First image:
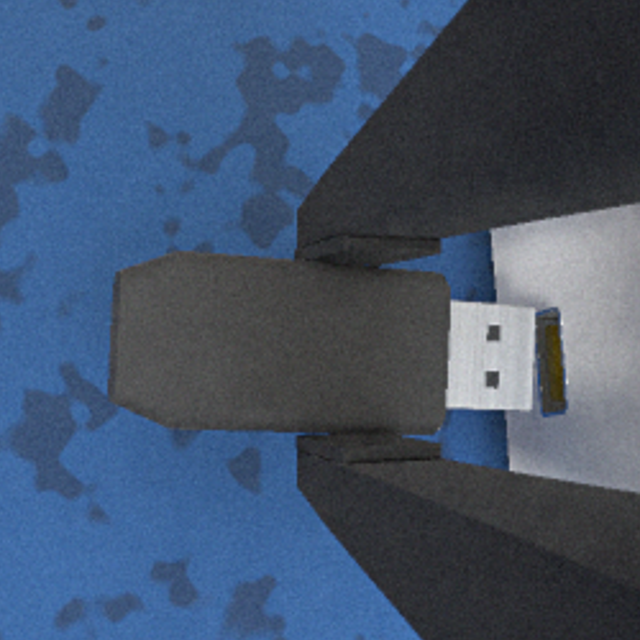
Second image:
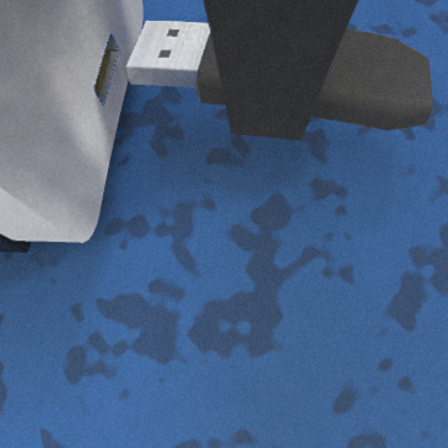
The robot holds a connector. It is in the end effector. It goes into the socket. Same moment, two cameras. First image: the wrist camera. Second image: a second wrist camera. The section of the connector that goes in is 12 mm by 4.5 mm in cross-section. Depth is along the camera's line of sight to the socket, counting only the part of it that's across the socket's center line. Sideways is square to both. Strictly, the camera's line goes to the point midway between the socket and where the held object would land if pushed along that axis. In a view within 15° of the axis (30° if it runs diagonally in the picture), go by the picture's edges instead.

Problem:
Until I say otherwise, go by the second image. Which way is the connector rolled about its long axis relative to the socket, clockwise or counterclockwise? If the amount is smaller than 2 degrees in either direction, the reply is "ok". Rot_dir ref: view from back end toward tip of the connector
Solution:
Clockwise
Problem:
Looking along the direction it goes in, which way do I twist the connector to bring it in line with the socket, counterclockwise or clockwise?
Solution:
Twist it 9° counterclockwise.
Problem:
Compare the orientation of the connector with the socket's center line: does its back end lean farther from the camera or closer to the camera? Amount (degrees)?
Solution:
0 degrees
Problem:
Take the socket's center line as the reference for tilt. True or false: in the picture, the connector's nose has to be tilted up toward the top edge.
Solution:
False
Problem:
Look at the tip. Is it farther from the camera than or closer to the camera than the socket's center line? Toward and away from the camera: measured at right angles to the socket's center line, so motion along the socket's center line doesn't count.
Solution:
Closer
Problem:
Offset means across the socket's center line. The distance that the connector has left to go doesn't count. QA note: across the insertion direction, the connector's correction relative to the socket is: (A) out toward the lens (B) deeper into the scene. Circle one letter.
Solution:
B
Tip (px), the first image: [524, 358]
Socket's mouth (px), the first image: [550, 362]
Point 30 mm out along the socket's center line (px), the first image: [331, 362]
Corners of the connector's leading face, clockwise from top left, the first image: [516, 308], [537, 307], [532, 410], [512, 408]
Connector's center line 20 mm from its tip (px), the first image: [369, 350]
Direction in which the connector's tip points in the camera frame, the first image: [0.94, 0.05, 0.33]
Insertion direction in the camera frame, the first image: [0.92, 0.00, 0.38]
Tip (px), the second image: [137, 51]
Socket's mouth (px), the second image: [106, 68]
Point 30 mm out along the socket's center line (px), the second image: [276, 68]
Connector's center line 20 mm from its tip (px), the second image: [256, 59]
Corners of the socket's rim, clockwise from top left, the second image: [110, 34], [118, 50], [103, 104], [94, 89]
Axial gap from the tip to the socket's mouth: 7.0 mm
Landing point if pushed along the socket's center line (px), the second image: [99, 53]
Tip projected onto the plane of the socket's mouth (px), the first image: [571, 358]
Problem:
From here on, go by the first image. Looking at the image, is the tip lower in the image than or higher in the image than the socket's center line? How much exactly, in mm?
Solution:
0.4 mm higher
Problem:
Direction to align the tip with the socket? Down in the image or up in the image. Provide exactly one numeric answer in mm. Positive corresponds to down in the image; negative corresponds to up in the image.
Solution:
+0.4
